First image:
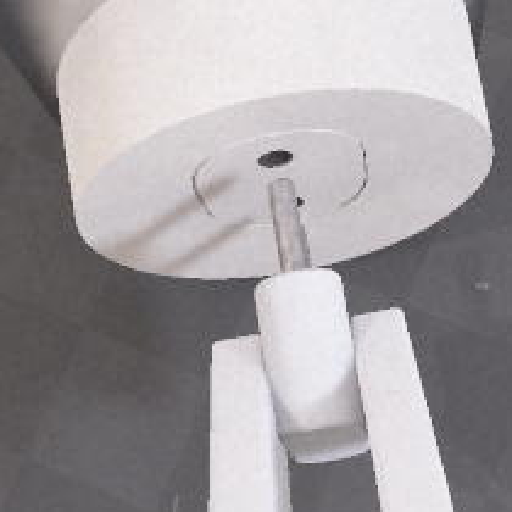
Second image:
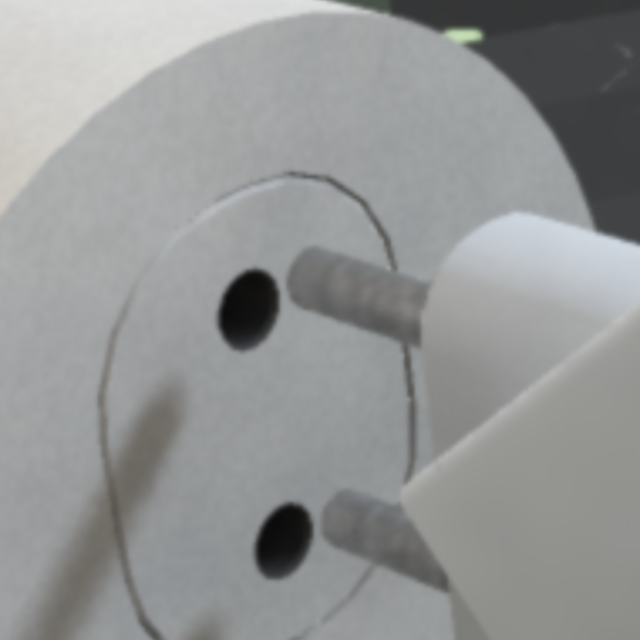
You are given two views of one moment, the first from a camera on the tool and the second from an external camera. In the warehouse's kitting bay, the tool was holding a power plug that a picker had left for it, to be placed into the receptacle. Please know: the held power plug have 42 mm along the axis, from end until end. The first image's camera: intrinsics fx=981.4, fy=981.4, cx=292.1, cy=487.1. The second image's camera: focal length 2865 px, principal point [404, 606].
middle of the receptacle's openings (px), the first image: [282, 183]
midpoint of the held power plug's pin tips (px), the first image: [286, 206]
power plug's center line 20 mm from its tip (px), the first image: [306, 319]
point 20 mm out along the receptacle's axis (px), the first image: [300, 293]
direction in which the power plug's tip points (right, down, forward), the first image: [-0.16, -0.98, 0.12]
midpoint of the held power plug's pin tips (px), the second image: [321, 398]
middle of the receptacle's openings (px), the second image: [266, 428]
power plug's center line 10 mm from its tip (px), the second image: [425, 436]
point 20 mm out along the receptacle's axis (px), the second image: [470, 507]
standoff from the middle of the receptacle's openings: 6 mm
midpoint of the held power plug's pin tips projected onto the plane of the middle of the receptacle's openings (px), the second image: [262, 376]
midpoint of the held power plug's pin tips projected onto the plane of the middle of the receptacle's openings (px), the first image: [281, 172]

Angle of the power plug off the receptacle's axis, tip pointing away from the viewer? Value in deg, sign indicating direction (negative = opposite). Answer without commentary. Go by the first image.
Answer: 0

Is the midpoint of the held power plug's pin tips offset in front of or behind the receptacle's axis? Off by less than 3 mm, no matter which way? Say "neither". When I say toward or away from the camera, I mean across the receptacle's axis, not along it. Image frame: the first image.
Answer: in front

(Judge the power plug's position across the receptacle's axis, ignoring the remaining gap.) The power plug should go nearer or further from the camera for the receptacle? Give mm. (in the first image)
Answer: Further, 4 mm.
